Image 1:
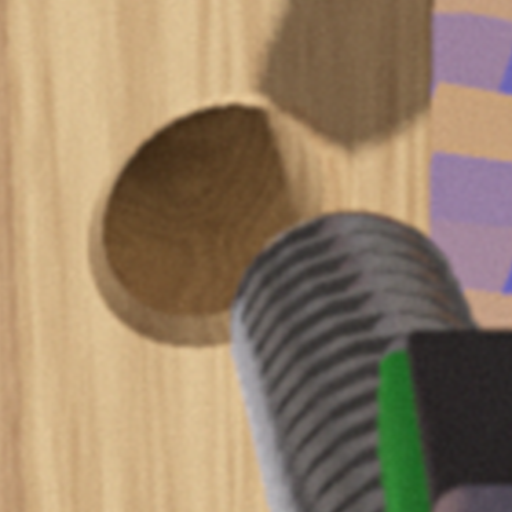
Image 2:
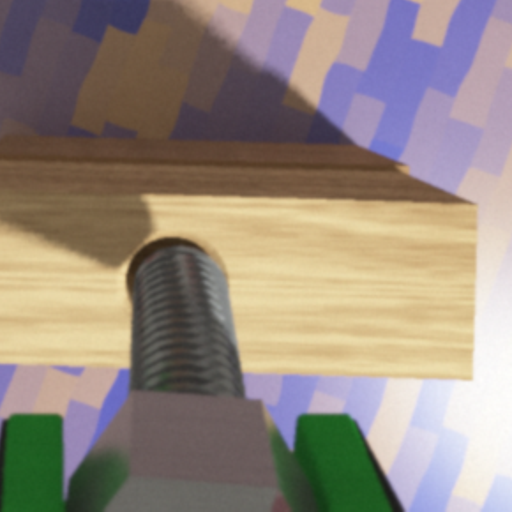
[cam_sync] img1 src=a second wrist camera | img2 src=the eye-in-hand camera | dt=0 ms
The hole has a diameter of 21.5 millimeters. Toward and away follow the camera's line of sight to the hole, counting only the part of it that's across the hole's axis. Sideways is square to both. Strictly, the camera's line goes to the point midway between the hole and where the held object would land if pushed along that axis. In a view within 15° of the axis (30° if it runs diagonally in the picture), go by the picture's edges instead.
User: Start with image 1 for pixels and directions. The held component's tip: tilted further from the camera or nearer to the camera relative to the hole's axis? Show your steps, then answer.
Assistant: If it were straight, the held component would be seen about 40° from end-on
It's seen about 31° from end-on
Its rear end leans 40 - 31 = 9° nearer to the camera, so its tip points further from the camera
So: further
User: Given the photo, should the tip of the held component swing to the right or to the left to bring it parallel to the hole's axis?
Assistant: left
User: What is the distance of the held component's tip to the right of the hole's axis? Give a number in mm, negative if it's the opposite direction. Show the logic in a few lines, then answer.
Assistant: Tip at (343, 312), hole at (222, 222)
Gap along the axis ≈ 17.2 mm
Pushed straight in, it lands at (267, 211)
Its miss has a component of 42.8 px to the right
Scale that way ≈ 11.16 px/mm
Offset = 42.8 / 11.16 = 3.8 mm
So: 3.8
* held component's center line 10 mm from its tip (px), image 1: (365, 376)
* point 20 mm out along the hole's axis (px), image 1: (307, 343)
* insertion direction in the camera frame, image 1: [-0.33, -0.27, 0.90]
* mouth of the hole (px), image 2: (172, 285)
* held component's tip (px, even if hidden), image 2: (180, 287)
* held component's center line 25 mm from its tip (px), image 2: (184, 356)
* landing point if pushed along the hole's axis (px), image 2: (172, 266)
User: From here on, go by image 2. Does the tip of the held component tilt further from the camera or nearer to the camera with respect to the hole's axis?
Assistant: nearer
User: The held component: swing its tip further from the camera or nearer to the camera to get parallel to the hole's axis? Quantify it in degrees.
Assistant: further, 11°
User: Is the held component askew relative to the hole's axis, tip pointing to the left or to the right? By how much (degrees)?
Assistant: right, 8°
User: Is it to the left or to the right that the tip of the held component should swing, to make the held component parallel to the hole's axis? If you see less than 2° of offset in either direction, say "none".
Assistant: left
